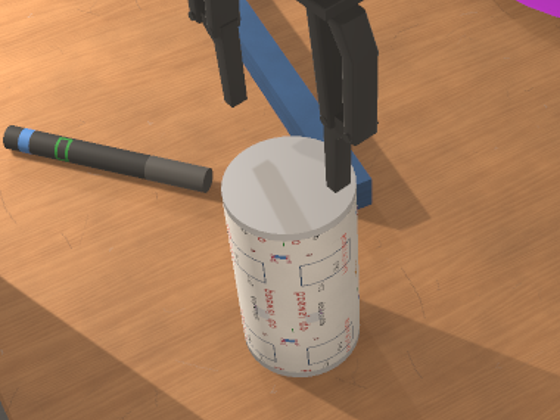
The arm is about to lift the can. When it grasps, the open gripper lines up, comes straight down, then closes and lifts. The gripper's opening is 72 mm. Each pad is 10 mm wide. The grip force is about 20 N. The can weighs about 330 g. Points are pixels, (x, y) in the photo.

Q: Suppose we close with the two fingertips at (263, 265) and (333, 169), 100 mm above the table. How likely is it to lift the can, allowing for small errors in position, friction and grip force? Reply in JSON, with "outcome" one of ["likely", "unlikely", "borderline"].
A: {"outcome": "likely"}
